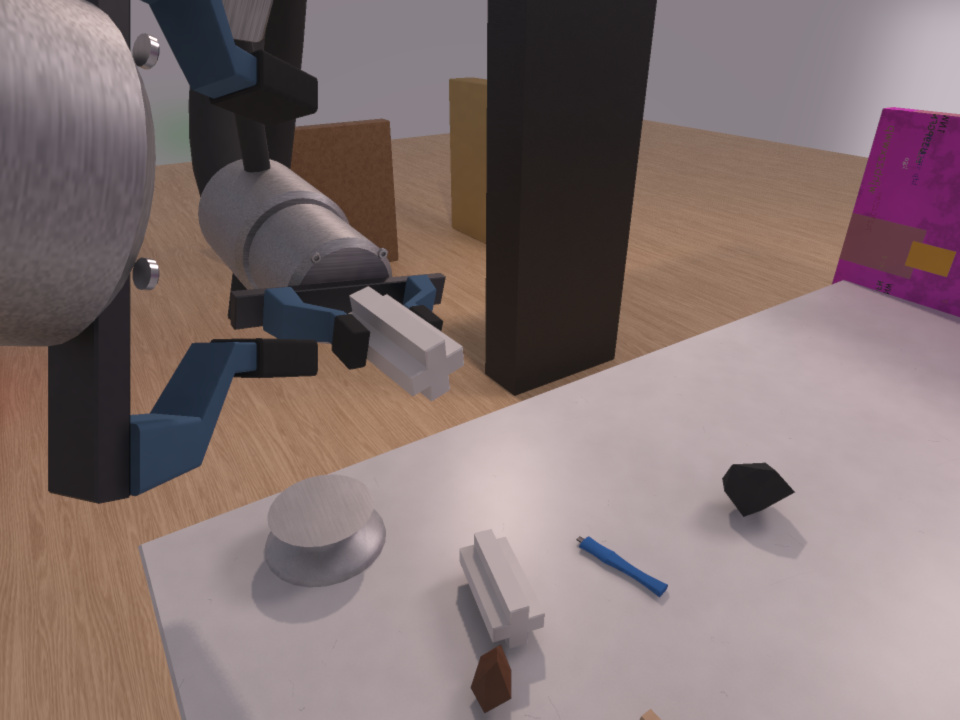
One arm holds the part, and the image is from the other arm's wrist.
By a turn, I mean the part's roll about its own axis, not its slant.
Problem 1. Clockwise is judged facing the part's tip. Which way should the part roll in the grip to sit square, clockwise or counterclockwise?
clockwise
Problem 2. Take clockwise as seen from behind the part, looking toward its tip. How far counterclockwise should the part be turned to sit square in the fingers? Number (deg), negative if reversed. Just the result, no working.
18.2
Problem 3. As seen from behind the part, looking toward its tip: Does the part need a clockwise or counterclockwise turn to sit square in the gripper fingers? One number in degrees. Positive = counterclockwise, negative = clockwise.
18.2
